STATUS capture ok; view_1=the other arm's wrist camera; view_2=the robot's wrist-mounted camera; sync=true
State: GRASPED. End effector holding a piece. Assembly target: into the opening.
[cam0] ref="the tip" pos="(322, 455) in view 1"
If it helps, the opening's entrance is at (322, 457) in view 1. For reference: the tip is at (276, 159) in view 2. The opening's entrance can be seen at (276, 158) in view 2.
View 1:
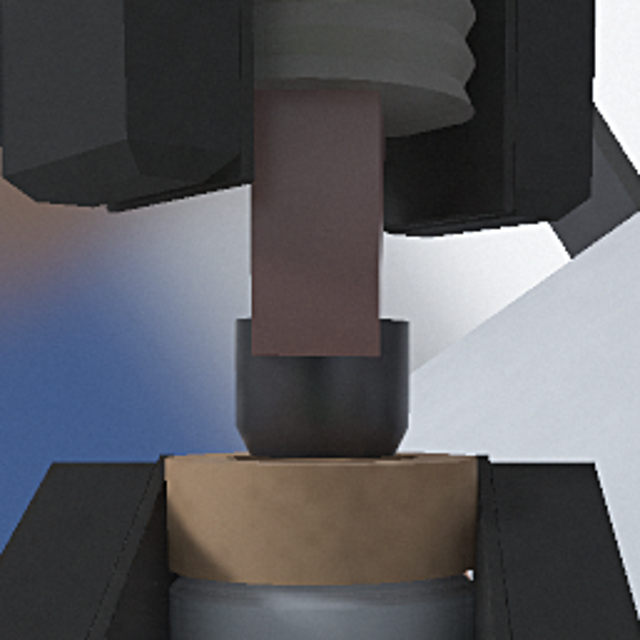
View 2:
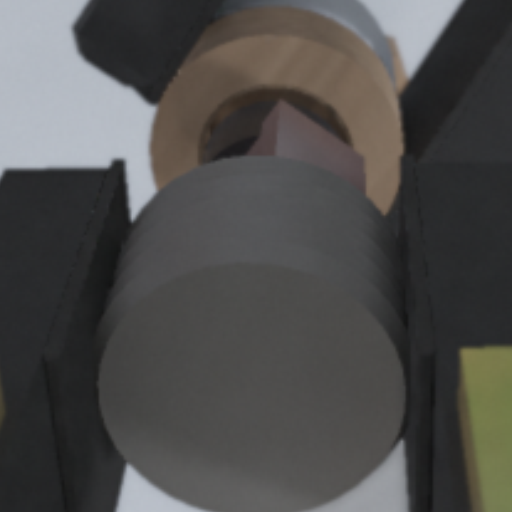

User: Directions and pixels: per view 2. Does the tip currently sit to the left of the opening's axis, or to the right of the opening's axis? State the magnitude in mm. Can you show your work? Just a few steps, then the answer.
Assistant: Tip at (276, 159), opening at (276, 158)
Gap along the axis ≈ 0.2 mm
Pushed straight in, it lands at (276, 158)
Its miss has a component of 0.0 px to the left
Scale that way ≈ 9.81 px/mm
Offset = 0.0 / 9.81 = 0.0 mm
Answer: 0.0 mm
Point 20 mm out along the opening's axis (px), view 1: (320, 212)
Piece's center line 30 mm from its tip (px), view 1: (321, 82)
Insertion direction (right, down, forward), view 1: [0.00, 0.99, 0.15]
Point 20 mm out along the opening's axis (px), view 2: (268, 248)
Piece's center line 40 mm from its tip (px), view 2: (255, 367)
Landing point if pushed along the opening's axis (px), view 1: (322, 457)
